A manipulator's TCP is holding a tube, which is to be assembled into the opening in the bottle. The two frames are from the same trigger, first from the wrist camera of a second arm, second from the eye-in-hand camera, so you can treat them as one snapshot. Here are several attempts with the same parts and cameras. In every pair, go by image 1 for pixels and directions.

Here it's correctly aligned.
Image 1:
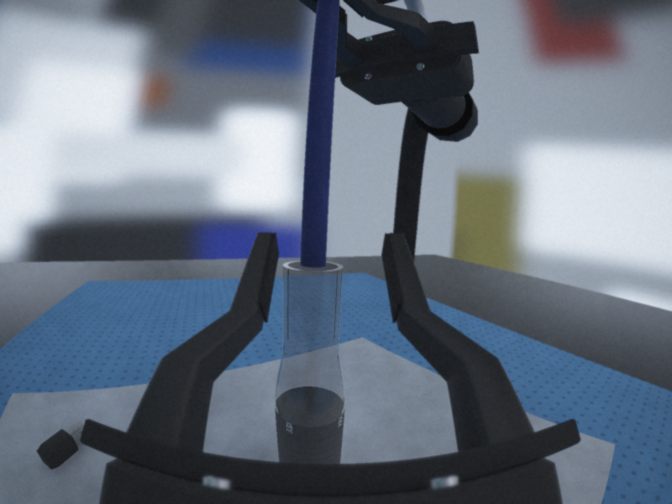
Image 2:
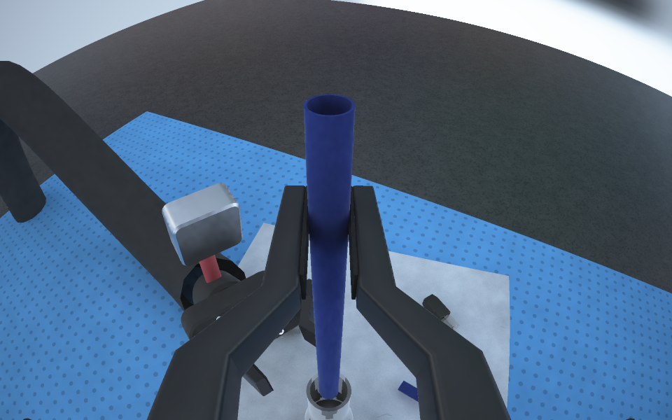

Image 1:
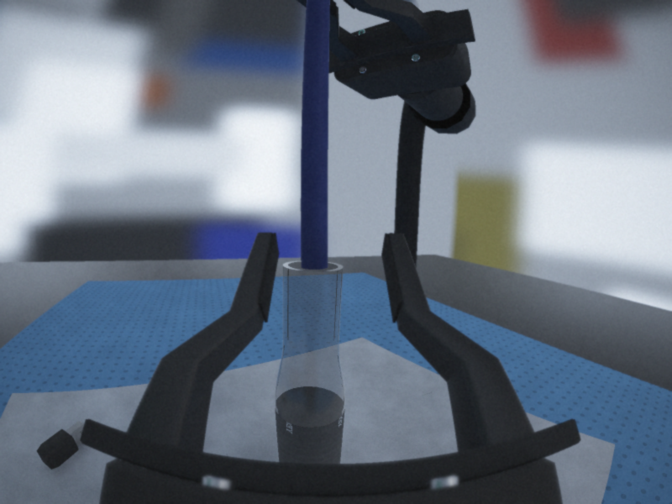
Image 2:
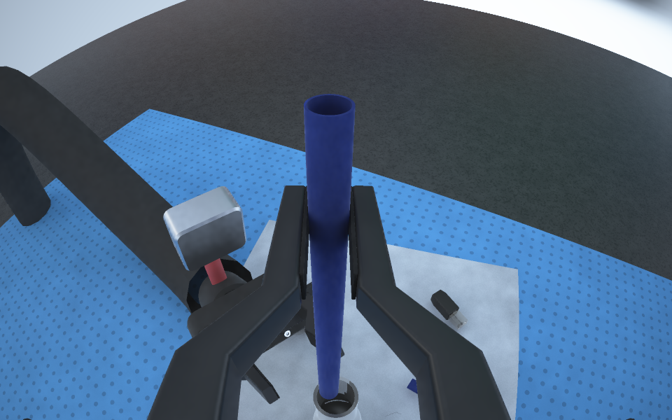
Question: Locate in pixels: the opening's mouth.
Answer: [313, 265]
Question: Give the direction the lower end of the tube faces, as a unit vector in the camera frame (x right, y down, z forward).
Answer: [0.00, 0.99, 0.14]

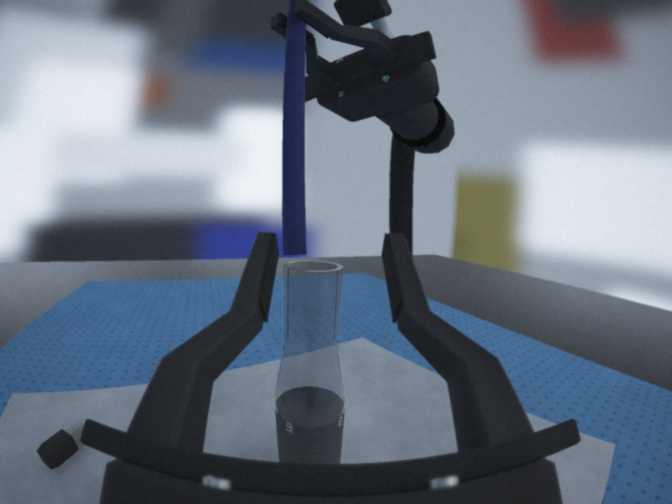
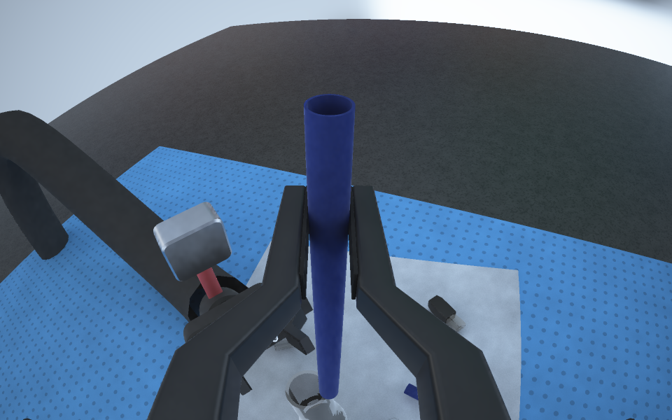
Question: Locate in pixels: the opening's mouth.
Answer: [313, 265]
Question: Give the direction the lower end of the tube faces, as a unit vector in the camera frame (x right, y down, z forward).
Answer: [0.03, 1.00, 0.01]

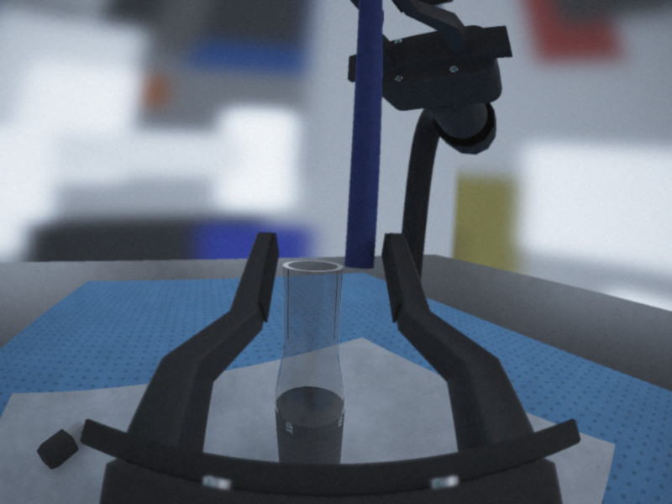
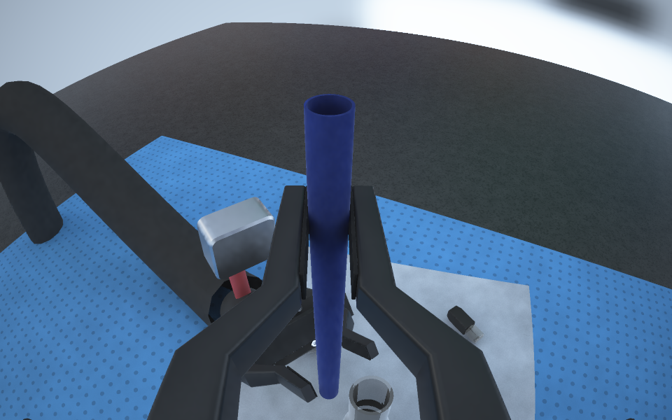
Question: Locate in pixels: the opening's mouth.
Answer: [313, 265]
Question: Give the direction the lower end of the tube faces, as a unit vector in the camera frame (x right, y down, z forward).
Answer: [-0.06, 1.00, 0.06]

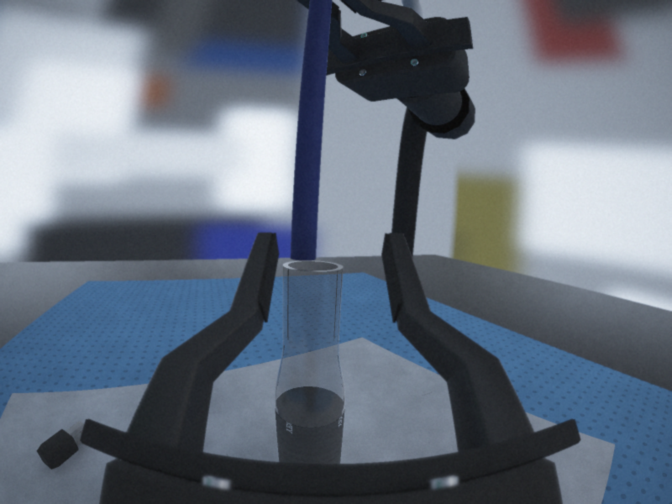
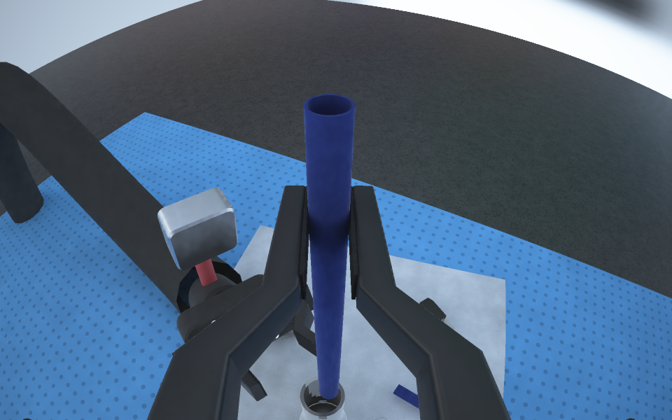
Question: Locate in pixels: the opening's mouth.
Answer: [313, 265]
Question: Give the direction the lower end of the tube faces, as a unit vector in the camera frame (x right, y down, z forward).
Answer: [-0.05, 0.99, 0.14]

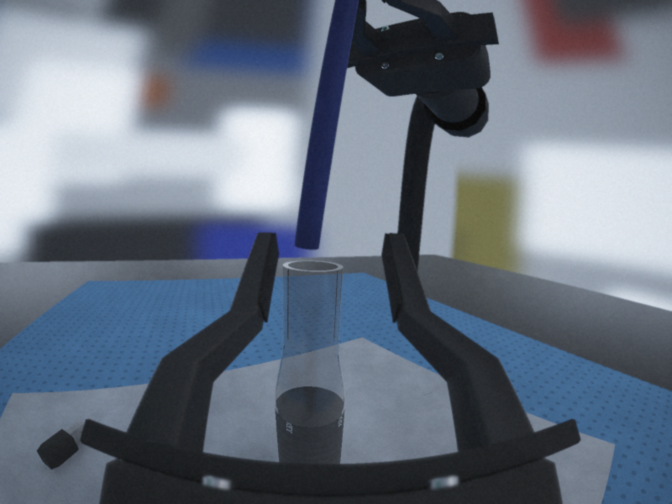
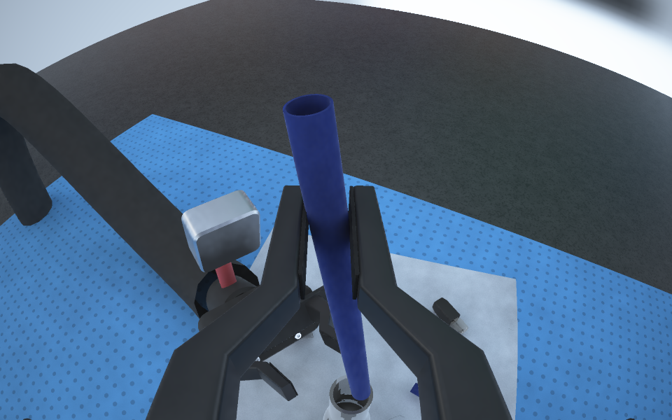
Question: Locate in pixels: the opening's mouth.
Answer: [313, 265]
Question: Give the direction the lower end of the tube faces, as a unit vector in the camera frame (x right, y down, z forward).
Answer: [-0.15, 0.96, 0.22]
